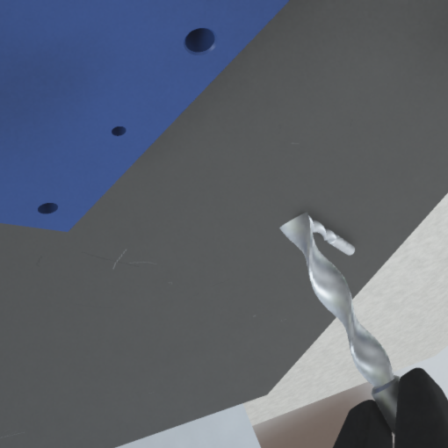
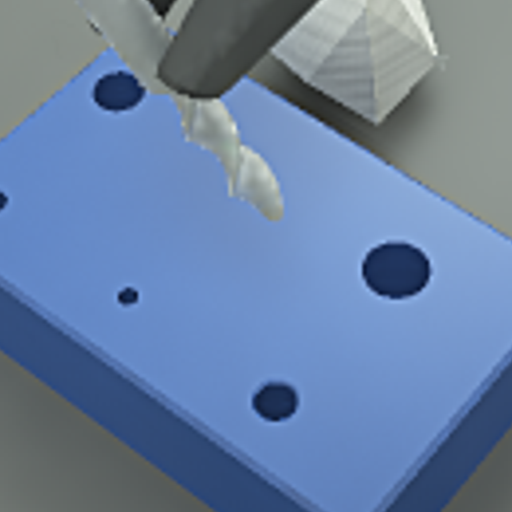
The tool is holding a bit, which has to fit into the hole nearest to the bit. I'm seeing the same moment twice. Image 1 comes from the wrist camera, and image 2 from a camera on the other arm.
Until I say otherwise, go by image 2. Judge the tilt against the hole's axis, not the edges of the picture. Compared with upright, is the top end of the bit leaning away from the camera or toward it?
toward
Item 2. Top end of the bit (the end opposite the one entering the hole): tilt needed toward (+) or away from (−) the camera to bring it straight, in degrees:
-8°
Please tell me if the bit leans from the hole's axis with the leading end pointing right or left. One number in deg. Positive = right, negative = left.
+18
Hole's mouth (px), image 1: (200, 41)
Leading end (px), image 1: (293, 220)
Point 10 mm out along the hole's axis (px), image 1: (215, 70)
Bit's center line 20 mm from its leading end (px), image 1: (340, 304)
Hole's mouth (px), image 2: (275, 400)
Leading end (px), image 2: (267, 205)
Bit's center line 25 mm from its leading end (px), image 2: (205, 123)
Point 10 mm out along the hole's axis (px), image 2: (273, 369)
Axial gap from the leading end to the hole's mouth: 55.2 mm
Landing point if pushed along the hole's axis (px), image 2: (279, 399)
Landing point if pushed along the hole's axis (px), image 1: (200, 39)
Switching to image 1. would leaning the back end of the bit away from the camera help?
no
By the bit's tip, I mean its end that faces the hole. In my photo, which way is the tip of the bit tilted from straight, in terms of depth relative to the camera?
Toward the camera
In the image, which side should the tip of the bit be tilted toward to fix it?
Right
